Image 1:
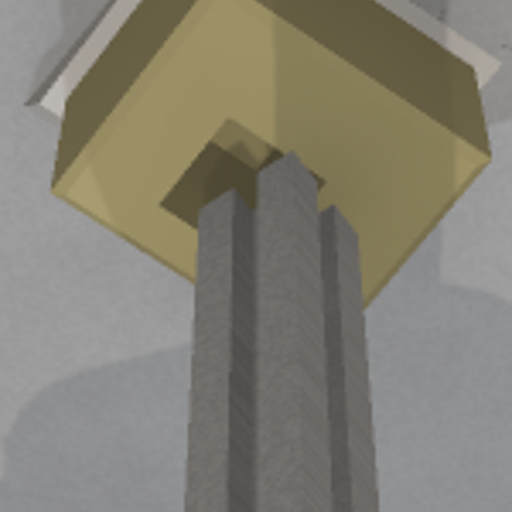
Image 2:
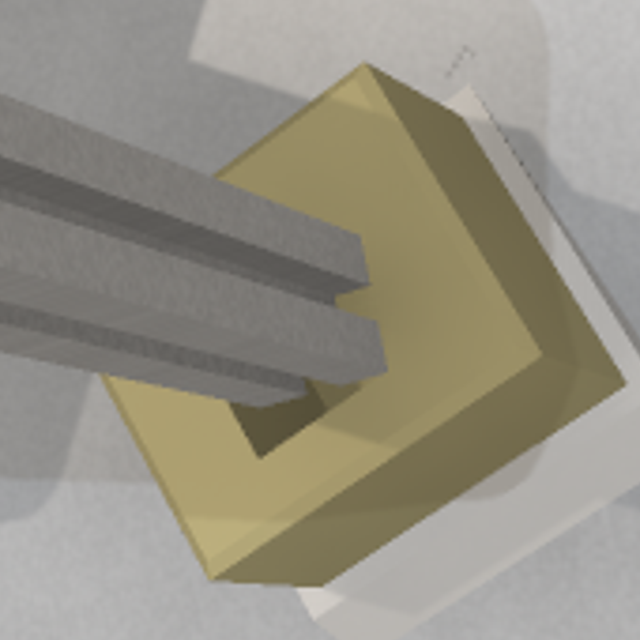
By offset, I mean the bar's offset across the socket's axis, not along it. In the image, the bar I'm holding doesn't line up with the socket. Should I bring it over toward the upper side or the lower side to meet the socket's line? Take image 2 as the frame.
lower

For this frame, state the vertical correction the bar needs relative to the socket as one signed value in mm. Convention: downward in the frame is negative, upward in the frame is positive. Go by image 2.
-3 mm

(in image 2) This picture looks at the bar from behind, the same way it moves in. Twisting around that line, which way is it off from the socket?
Clockwise.

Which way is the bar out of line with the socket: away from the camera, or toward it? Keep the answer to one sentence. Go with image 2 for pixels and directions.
It is out of line toward the camera.

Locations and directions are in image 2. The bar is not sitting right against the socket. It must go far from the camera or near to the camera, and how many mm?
Far from the camera, by 2 mm.

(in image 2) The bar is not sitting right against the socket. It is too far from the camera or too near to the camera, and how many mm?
Too near to the camera, by 2 mm.
